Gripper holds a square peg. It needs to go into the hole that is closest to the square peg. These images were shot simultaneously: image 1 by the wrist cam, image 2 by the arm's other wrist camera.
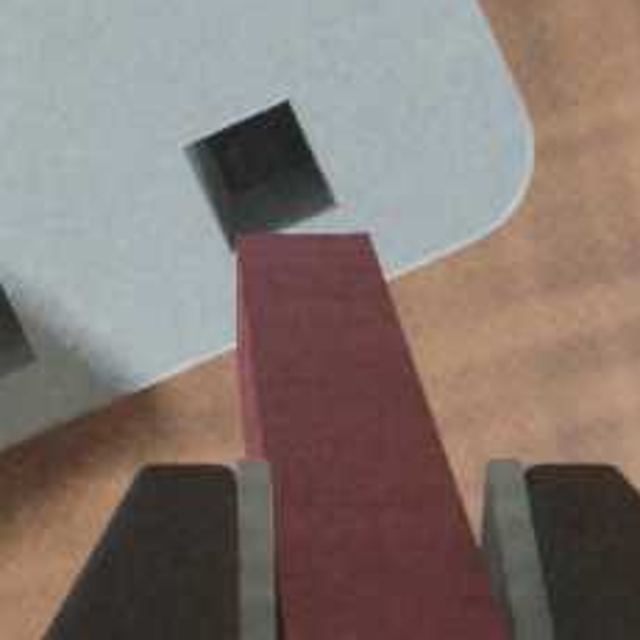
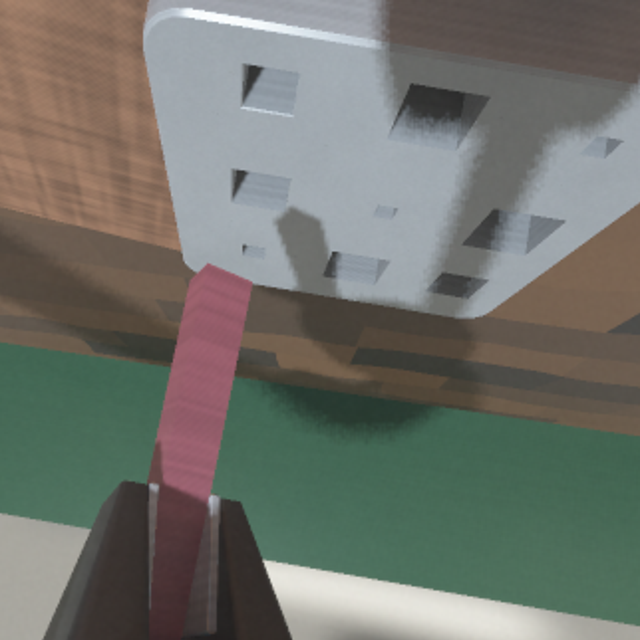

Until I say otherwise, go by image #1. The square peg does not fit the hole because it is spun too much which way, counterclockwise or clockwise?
clockwise
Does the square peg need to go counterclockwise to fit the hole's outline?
Yes
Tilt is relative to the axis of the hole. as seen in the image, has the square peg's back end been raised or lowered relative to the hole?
it's been lowered.
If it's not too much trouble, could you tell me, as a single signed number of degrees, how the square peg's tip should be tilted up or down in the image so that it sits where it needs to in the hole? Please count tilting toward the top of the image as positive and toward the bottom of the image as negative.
-1.7°
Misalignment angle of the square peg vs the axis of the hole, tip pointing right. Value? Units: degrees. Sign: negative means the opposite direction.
-2.5
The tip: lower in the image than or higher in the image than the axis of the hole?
Higher
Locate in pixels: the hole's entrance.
(258, 175)
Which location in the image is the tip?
(302, 297)
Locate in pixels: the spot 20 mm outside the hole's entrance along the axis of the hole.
(260, 231)
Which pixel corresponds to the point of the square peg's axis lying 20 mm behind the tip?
(324, 400)
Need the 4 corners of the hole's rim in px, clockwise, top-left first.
(181, 147), (287, 99), (336, 204), (230, 251)
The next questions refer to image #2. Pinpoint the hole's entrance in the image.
(269, 91)
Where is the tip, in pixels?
(220, 281)
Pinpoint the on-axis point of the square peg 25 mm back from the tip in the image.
(196, 398)
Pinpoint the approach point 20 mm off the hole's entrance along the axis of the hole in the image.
(253, 182)
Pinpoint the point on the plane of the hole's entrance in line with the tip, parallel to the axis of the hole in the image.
(254, 88)
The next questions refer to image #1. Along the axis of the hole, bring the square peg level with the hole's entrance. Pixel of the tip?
(290, 165)
